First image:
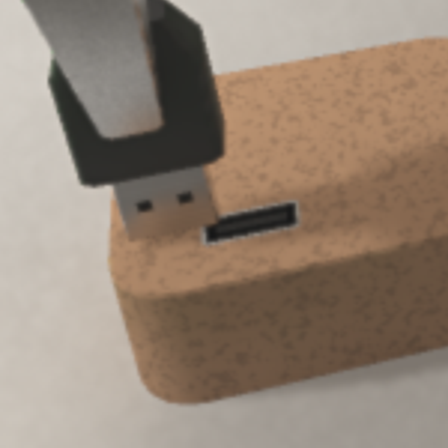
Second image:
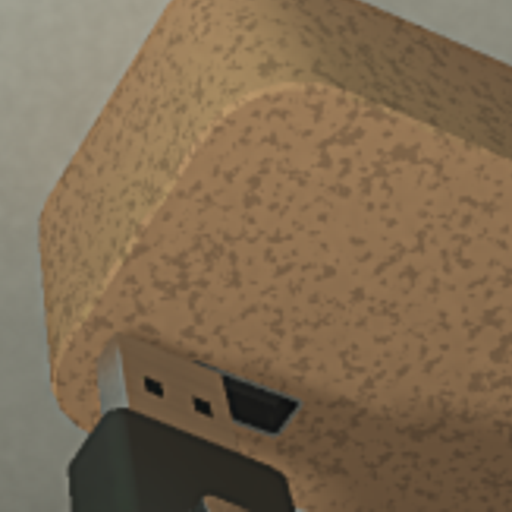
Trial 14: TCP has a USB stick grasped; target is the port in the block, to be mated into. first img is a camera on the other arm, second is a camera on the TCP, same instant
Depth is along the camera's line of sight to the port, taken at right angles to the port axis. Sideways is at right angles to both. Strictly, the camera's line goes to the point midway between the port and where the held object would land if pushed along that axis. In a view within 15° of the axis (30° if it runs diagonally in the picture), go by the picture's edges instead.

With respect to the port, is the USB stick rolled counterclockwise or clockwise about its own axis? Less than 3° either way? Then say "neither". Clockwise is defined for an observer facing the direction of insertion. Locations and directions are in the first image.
neither

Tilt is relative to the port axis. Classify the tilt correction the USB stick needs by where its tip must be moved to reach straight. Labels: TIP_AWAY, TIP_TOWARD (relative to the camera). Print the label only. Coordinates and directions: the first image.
TIP_AWAY

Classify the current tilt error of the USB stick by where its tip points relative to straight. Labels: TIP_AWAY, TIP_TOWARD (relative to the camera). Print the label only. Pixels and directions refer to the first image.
TIP_TOWARD

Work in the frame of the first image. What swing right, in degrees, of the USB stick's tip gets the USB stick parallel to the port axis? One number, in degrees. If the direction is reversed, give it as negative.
-1
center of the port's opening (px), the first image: (251, 222)
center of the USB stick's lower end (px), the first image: (174, 223)
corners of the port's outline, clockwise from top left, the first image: (205, 220), (294, 202), (297, 225), (205, 244)
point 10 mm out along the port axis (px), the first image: (239, 168)
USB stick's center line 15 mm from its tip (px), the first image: (150, 138)
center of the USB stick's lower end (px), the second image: (157, 367)
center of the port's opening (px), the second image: (235, 399)
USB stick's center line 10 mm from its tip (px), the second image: (173, 452)
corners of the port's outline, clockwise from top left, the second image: (193, 363), (299, 402), (275, 434), (170, 396)
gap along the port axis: 1.3 mm
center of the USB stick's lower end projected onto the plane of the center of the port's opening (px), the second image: (155, 356)
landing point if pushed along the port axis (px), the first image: (176, 230)
